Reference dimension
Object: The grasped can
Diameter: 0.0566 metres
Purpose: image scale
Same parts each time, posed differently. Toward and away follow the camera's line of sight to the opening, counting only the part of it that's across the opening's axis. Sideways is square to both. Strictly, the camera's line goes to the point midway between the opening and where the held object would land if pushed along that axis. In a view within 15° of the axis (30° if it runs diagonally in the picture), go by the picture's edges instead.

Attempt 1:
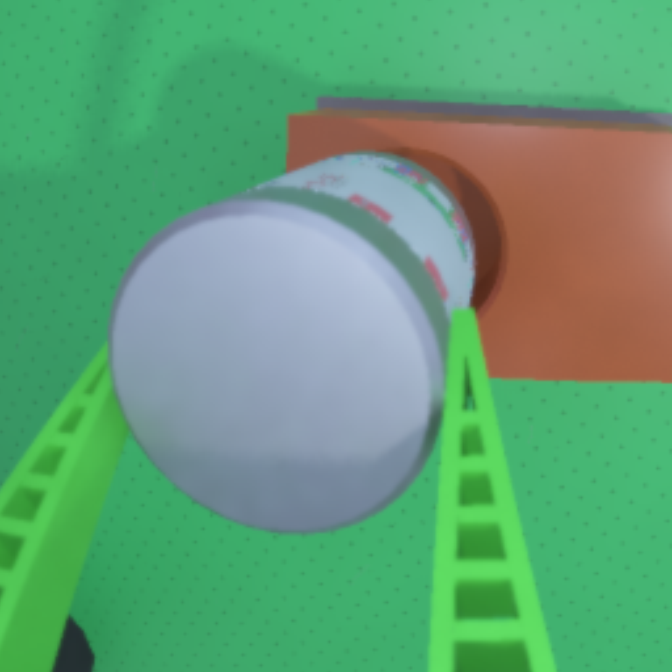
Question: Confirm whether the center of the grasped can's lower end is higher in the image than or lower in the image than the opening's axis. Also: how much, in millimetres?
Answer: Higher, 4.2 mm

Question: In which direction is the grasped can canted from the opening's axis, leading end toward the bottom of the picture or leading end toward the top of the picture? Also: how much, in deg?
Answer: Down, 1 degree

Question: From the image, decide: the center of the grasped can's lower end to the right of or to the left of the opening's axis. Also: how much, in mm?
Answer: Left, 5.4 mm

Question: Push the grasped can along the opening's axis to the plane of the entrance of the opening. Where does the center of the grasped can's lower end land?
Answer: (387, 236)

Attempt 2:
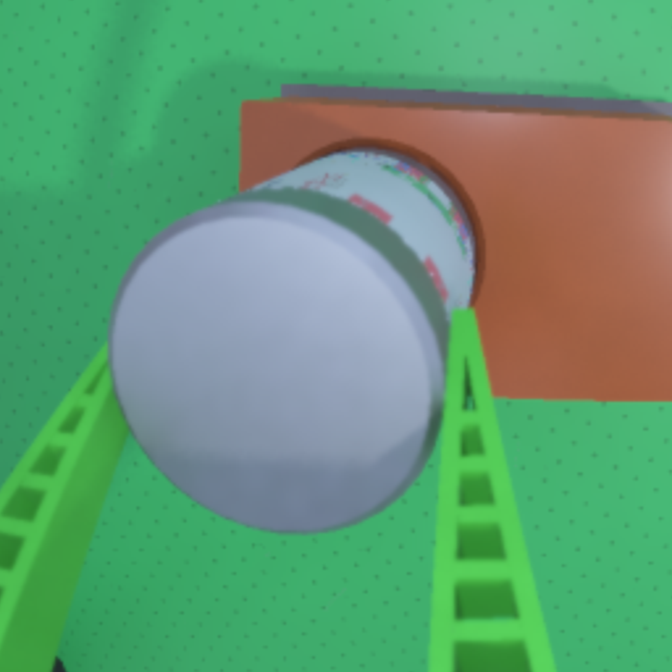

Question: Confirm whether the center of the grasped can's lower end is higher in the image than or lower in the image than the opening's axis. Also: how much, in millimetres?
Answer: 0.0 mm

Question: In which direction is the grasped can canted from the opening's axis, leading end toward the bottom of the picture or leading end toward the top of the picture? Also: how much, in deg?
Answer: 0 degrees

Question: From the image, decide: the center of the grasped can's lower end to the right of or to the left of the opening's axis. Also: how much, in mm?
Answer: 0.0 mm

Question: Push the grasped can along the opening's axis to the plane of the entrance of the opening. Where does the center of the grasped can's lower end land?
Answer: (370, 253)

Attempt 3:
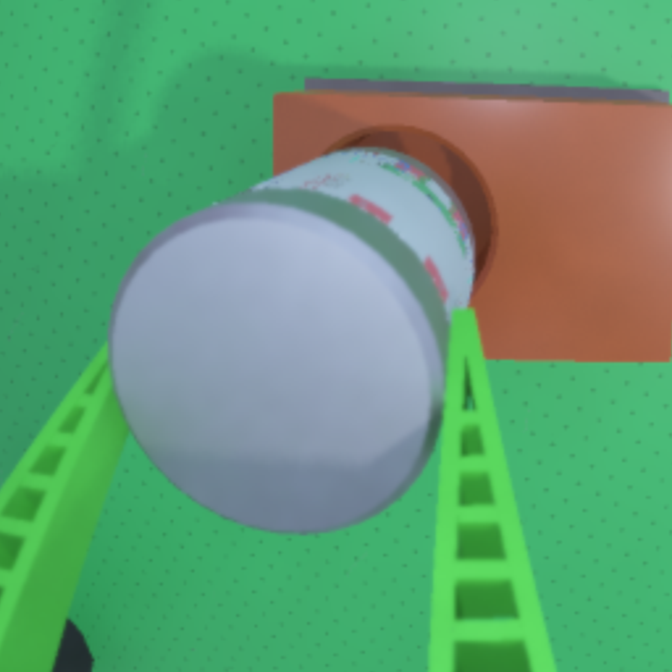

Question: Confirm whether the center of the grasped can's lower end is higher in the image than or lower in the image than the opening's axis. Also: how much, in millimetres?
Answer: Lower, 1.5 mm

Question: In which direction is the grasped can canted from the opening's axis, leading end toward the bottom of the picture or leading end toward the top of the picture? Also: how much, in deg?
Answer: 0 degrees

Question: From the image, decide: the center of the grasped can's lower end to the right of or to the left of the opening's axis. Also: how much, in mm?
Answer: Left, 2.6 mm

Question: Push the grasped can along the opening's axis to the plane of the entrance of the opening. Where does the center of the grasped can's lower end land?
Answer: (385, 234)

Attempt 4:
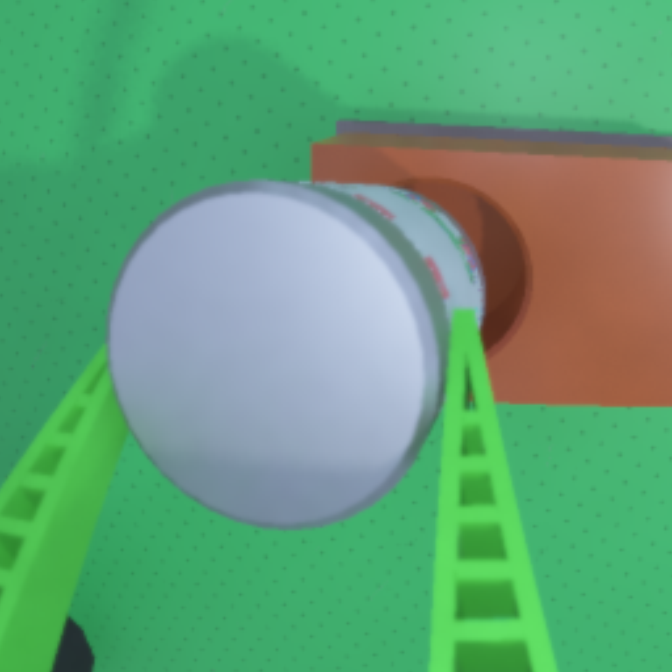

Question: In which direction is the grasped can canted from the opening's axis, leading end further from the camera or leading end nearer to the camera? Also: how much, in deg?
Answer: Further, 6 degrees

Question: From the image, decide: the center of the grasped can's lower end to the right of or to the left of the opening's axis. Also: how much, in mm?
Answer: Left, 10.6 mm

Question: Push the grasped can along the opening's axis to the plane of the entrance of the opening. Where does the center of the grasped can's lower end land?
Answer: (396, 266)

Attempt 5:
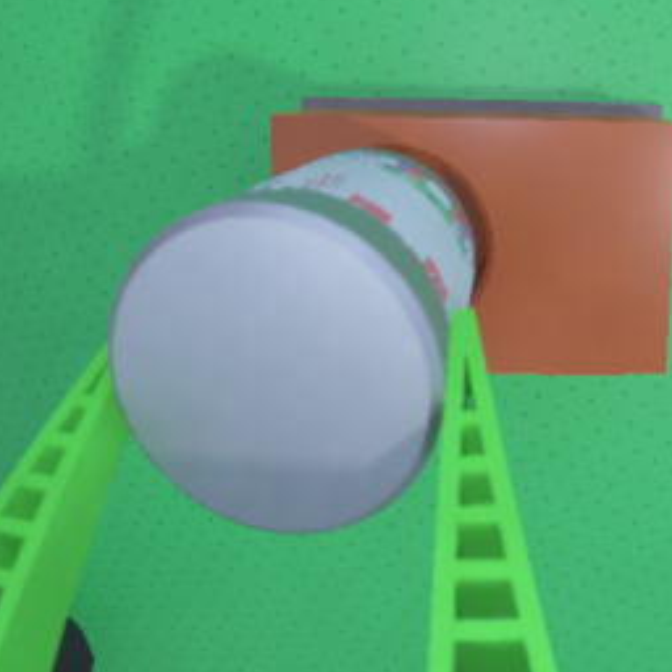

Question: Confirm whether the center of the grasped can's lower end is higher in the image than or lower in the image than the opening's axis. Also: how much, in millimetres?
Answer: Higher, 4.0 mm

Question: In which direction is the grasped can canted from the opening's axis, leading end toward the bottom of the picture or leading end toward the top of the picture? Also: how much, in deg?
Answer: 0 degrees

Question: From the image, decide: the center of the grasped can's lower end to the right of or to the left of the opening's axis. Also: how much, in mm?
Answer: Left, 1.3 mm

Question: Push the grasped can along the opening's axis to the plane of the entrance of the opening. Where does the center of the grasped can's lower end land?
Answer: (386, 234)

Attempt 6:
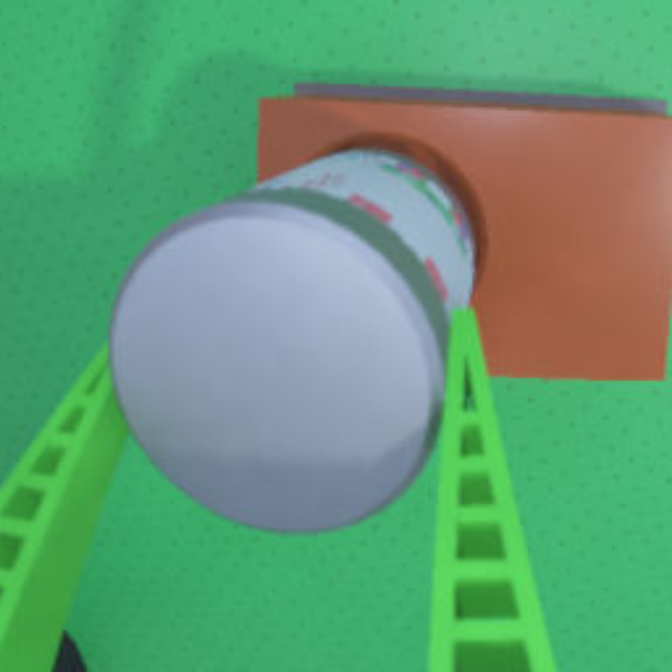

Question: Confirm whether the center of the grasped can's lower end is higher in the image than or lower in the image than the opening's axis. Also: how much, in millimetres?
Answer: Lower, 0.3 mm

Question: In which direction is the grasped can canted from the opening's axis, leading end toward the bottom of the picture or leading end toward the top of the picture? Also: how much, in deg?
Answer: 0 degrees

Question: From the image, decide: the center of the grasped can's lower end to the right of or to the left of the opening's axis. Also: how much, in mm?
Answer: Right, 0.2 mm

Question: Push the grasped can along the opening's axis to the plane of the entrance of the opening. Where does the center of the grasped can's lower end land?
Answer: (381, 241)

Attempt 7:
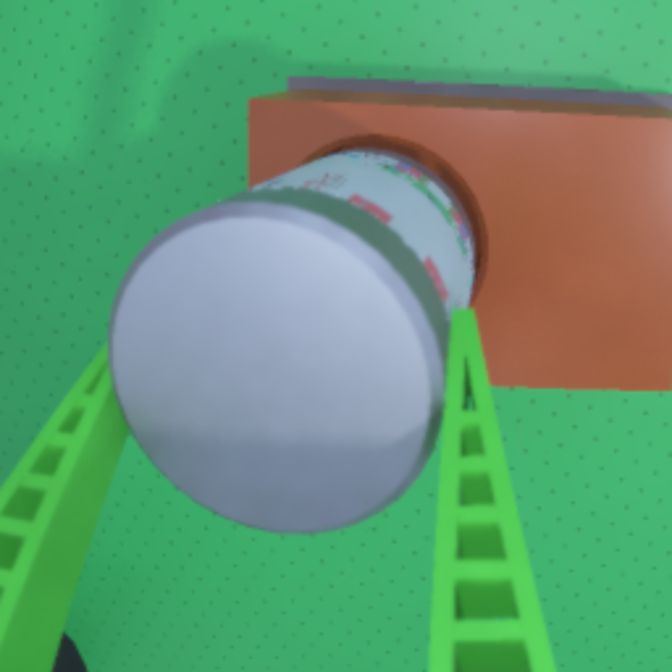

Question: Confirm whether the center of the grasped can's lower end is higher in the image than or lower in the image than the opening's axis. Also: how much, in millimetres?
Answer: Lower, 0.3 mm

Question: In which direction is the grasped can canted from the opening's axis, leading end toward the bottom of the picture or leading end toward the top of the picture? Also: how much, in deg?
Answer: Down, 2 degrees

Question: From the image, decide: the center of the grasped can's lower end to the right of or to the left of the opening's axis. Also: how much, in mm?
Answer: Left, 0.4 mm

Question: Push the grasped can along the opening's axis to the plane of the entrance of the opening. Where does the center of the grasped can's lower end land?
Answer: (375, 247)

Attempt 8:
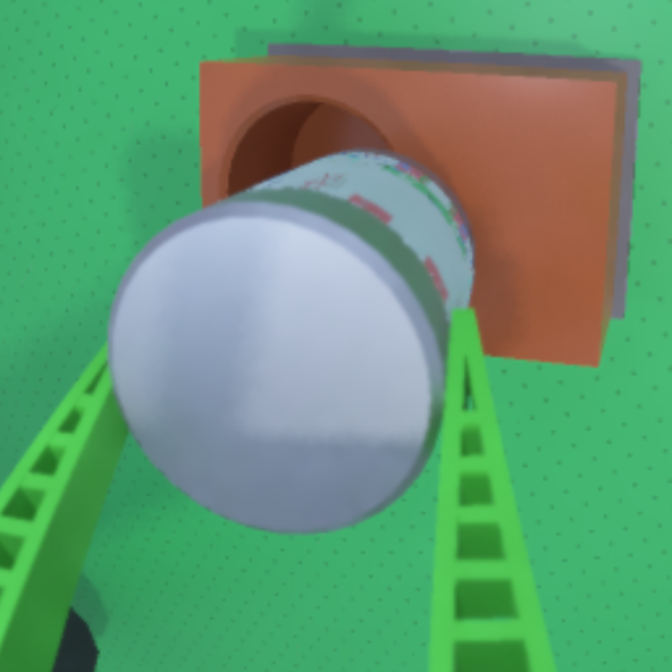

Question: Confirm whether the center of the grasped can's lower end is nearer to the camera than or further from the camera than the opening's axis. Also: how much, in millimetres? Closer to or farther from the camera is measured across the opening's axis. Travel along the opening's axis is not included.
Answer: Nearer, 14.3 mm

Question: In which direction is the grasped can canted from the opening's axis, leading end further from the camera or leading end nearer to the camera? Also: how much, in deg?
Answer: Further, 11 degrees

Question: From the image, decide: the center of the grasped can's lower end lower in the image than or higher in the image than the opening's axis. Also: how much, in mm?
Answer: Lower, 20.4 mm

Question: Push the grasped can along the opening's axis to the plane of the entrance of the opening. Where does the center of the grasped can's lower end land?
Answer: (385, 242)
